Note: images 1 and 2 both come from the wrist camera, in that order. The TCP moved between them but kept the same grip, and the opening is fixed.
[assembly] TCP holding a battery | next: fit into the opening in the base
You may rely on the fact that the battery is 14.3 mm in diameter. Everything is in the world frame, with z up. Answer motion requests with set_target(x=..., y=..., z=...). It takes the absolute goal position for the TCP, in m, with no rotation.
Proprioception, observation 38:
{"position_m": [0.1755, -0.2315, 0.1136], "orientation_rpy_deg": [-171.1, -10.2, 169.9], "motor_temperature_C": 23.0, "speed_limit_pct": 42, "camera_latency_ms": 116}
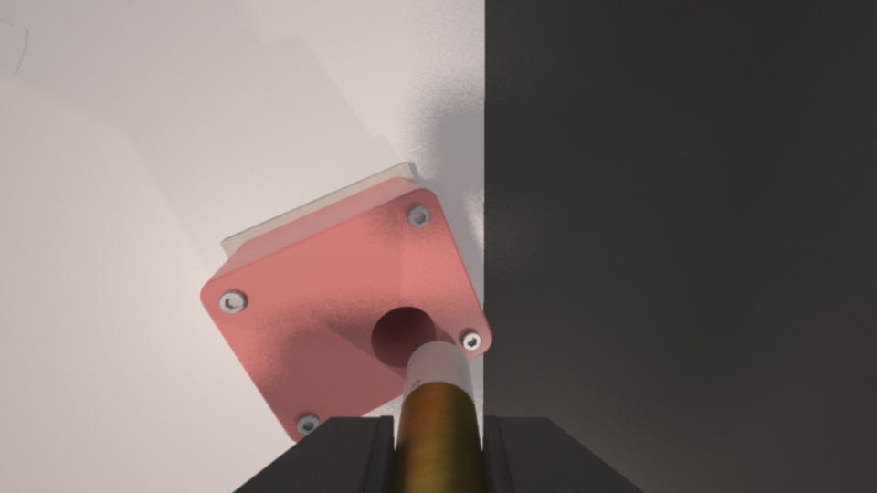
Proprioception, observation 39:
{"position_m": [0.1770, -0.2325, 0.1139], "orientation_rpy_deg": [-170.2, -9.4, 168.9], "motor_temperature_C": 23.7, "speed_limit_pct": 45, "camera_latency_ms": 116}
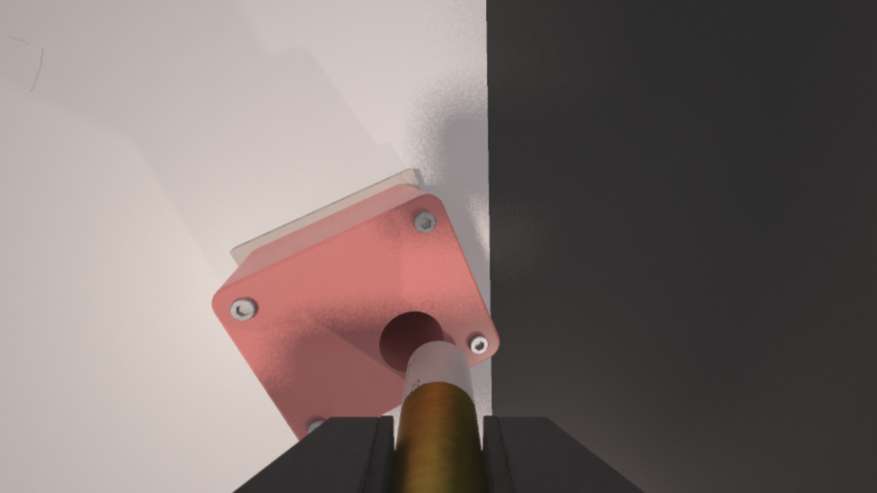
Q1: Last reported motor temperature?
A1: 23.7 C

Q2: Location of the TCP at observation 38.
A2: [0.1755, -0.2315, 0.1136]

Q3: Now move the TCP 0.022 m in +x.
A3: set_target(x=0.1990, y=-0.2325, z=0.1139)
